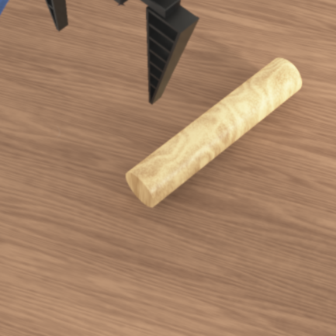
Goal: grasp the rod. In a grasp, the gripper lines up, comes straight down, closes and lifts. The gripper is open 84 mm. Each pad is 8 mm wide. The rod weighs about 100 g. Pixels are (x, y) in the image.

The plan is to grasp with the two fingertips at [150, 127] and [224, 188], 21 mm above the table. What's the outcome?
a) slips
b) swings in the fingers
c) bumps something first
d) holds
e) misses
d
